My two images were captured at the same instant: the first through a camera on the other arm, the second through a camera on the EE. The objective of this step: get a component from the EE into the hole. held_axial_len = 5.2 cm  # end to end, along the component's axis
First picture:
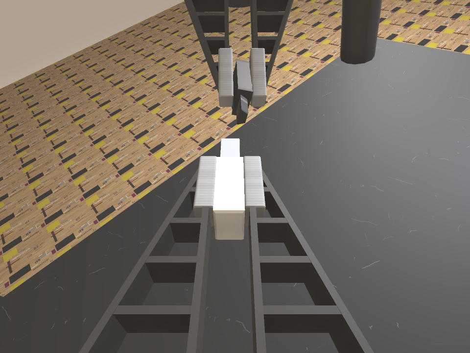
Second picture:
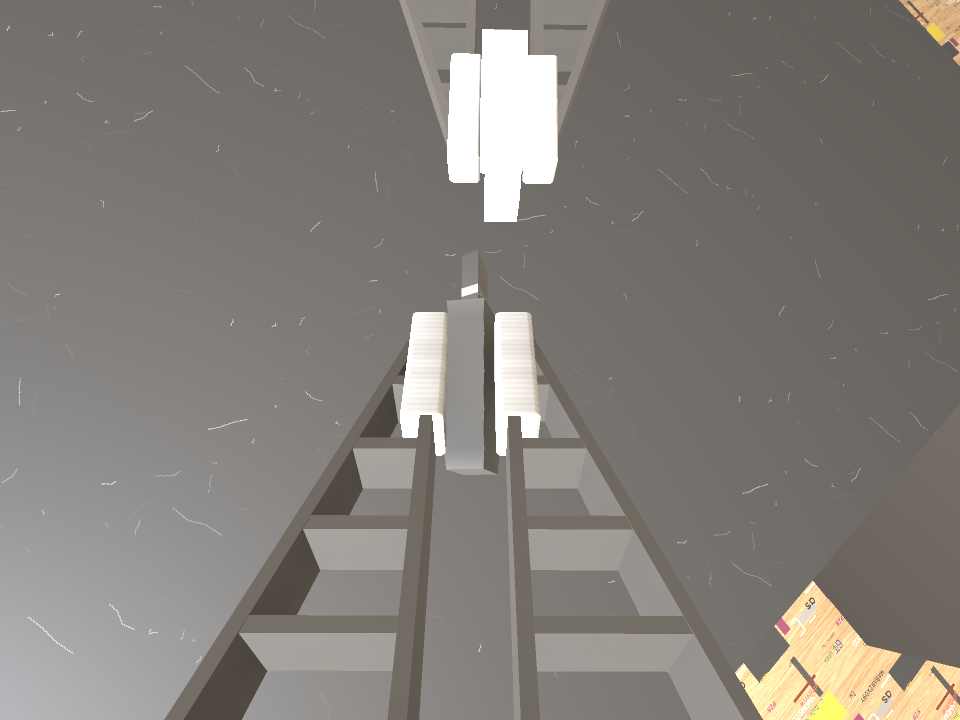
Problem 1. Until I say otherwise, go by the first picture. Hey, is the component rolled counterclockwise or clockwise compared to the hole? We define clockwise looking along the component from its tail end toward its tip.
Counterclockwise
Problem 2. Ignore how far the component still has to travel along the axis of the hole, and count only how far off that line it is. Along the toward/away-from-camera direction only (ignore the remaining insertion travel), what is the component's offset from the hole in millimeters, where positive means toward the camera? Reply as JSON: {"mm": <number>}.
{"mm": 8.3}
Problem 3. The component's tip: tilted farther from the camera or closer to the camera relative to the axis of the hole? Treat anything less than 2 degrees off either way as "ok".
Farther
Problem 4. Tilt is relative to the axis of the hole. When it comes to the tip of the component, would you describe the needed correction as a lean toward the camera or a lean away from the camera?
Toward
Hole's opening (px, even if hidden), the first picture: (230, 151)
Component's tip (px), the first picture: (243, 118)
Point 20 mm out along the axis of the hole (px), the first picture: (230, 128)
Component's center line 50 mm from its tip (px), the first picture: (240, 72)
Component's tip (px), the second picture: (474, 258)
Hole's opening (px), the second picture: (501, 207)
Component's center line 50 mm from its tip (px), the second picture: (473, 464)
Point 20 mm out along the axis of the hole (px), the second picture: (500, 279)
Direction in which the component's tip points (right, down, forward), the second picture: [0.00, -0.96, 0.26]
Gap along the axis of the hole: 17.9 mm
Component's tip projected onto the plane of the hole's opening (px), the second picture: (475, 191)
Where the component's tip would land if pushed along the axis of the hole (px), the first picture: (243, 138)
